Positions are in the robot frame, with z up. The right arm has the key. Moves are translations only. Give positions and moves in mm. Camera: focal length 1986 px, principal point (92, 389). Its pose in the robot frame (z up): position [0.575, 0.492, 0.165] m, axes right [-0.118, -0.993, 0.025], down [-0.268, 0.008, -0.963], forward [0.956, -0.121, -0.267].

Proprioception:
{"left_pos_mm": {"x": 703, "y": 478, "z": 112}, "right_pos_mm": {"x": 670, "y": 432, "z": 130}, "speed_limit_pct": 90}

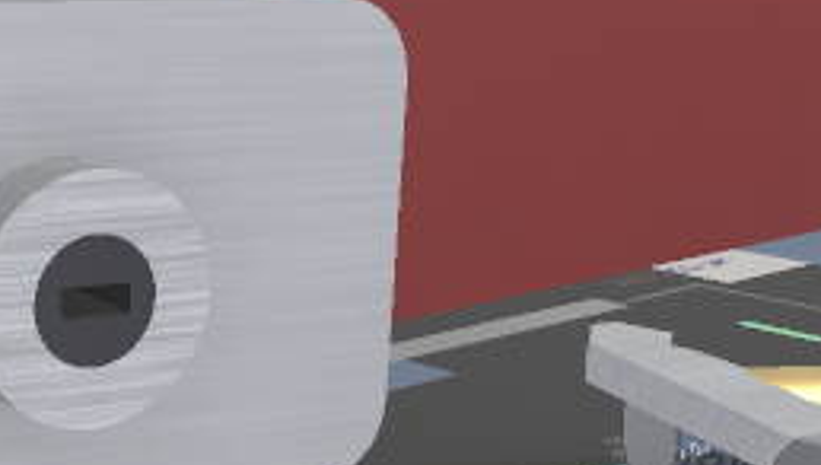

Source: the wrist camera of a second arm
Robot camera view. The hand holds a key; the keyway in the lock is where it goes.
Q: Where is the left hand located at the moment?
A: {"x": 703, "y": 478, "z": 112}
